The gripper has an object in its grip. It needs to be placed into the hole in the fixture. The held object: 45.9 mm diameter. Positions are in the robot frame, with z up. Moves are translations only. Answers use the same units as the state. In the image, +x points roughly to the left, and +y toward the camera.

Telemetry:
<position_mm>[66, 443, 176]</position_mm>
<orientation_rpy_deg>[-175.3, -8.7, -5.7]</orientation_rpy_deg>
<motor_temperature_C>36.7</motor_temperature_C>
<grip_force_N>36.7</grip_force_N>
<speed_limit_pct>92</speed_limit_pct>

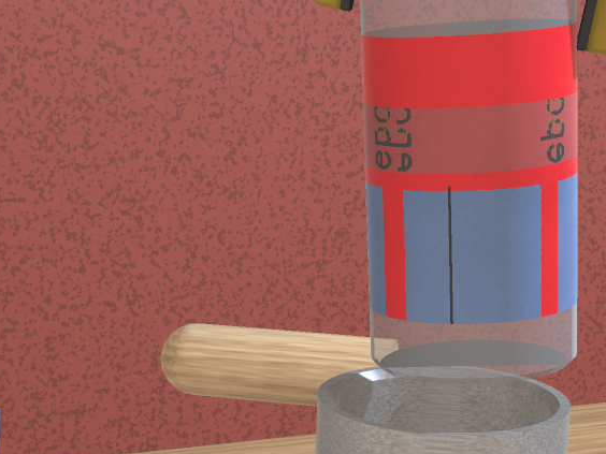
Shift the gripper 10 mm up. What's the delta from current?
[0, 0, 10]
